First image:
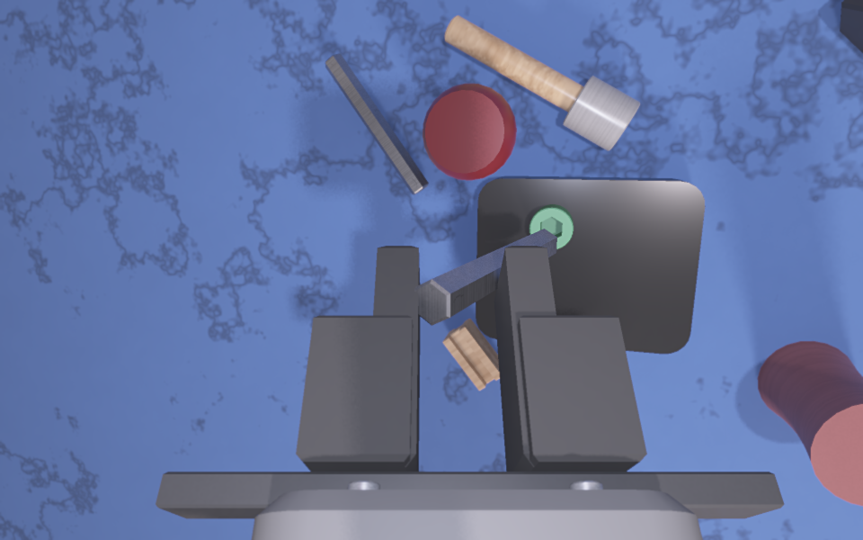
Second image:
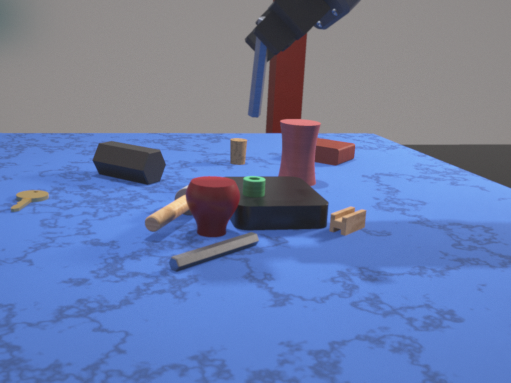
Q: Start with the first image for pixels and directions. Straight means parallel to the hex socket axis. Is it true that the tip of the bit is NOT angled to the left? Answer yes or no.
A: yes
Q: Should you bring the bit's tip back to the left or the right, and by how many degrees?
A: The left, 15°
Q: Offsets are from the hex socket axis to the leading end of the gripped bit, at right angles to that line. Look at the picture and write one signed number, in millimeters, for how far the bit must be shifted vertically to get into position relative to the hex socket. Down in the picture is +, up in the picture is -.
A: +2.9 mm
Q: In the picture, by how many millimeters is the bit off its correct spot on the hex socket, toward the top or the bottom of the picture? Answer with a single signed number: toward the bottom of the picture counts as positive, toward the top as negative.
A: -2.9 mm
